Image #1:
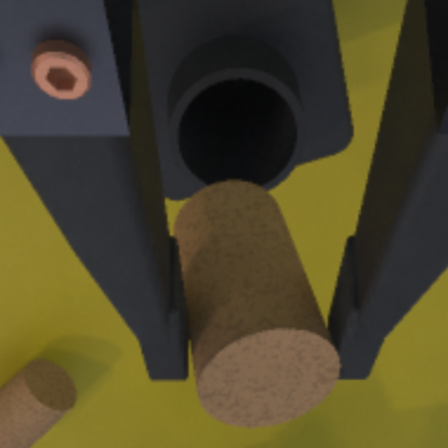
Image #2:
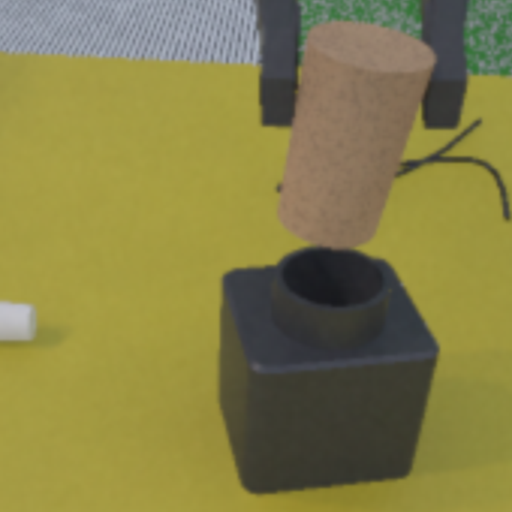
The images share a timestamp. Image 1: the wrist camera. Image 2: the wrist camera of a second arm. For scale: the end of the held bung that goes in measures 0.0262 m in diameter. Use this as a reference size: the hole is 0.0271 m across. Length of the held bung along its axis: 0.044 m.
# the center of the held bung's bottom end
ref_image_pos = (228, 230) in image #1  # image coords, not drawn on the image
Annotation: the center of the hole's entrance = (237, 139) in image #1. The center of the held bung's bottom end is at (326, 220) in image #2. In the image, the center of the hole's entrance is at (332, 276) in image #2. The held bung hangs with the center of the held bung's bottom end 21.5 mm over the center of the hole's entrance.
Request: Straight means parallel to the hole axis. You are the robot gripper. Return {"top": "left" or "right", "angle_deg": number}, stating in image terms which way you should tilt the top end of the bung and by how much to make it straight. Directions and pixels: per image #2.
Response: {"top": "left", "angle_deg": 7}

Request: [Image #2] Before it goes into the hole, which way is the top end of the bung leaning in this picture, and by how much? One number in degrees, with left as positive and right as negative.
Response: -7°

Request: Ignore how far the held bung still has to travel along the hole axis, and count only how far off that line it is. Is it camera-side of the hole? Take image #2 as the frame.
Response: Yes.

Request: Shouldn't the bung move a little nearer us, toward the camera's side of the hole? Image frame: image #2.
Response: No

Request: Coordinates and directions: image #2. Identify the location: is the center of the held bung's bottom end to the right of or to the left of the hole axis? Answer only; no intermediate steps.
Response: left

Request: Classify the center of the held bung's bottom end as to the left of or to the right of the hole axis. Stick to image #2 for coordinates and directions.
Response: left
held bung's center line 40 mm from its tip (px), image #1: (265, 366)
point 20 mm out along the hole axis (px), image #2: (341, 211)
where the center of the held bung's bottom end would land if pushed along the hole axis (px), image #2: (318, 291)
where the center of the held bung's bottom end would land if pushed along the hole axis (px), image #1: (222, 169)
